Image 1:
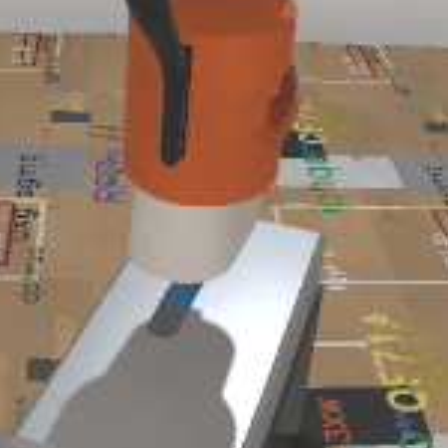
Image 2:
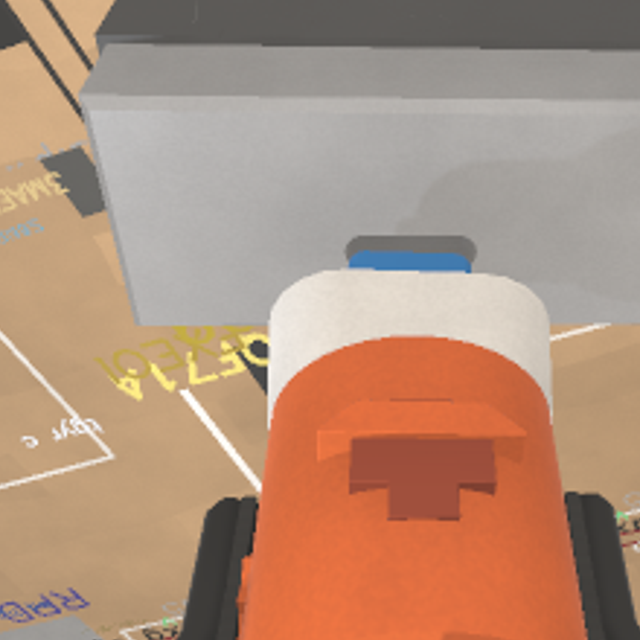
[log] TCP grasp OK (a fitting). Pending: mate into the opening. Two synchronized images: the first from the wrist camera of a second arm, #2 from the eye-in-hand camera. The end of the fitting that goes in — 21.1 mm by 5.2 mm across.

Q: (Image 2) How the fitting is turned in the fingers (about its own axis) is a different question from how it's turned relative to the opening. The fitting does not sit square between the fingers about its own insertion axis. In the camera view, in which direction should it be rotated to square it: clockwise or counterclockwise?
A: Counterclockwise
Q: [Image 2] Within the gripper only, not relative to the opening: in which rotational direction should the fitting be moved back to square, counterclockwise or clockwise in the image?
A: Counterclockwise
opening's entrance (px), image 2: (411, 252)
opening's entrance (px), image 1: (172, 309)
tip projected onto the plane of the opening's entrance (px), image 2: (410, 234)
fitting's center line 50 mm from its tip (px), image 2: (413, 508)
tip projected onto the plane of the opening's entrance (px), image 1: (188, 313)
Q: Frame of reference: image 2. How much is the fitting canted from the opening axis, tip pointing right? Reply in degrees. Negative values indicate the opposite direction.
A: -1
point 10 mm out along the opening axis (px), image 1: (174, 278)
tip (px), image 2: (410, 263)
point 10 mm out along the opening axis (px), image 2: (411, 288)
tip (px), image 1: (190, 287)
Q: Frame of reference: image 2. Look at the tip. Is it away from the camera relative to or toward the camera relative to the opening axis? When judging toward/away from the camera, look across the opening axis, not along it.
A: toward
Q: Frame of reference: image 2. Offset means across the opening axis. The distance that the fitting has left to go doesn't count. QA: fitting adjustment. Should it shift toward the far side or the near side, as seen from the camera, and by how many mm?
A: Far side, 4.3 mm
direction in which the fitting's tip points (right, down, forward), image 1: [-0.06, 0.87, 0.48]
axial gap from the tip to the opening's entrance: 8.2 mm
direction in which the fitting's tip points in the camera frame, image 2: [-0.06, -0.62, 0.79]
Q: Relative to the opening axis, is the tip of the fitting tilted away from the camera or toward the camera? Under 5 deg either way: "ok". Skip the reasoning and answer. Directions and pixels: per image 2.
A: ok
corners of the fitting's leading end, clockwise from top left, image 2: (352, 250), (468, 254), (465, 276), (352, 272)
